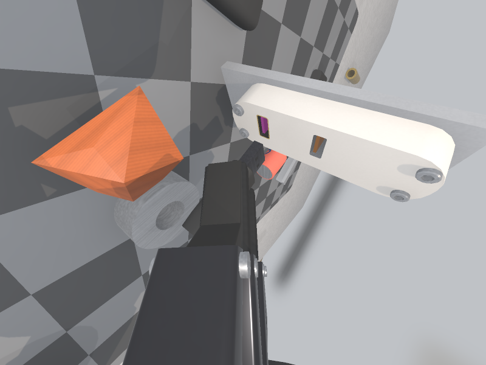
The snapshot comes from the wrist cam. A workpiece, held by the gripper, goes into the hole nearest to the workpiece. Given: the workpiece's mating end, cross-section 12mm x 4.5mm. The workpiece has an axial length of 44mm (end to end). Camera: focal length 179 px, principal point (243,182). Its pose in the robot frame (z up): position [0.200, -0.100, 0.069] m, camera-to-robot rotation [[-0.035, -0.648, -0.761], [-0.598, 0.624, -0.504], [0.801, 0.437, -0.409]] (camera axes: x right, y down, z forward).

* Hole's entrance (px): (263,127)
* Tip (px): (260,150)
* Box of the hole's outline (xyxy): [257, 115, 269, 138]
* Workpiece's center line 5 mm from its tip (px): (253,158)
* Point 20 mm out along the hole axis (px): (238,158)
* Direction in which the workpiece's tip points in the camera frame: [0.57, -0.77, 0.28]
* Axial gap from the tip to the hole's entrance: 11.2 mm
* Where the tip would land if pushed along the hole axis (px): (273,133)
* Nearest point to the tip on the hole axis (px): (250,144)
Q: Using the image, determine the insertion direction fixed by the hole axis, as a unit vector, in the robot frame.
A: [0.26, -0.97, 0.00]
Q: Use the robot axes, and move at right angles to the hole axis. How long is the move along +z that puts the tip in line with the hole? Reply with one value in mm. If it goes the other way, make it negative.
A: -5.2
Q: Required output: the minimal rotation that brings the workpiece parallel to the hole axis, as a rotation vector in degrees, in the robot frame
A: [1, 0, -1]
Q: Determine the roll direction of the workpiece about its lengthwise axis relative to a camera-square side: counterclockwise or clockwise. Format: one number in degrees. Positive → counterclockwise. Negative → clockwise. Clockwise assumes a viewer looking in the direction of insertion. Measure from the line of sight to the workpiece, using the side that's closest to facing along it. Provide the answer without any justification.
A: 26
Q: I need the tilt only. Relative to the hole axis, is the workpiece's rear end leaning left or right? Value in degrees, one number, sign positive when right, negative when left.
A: 0
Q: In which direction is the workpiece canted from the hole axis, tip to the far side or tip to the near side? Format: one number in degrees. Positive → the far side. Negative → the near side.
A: -1
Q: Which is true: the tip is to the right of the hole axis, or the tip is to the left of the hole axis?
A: Right
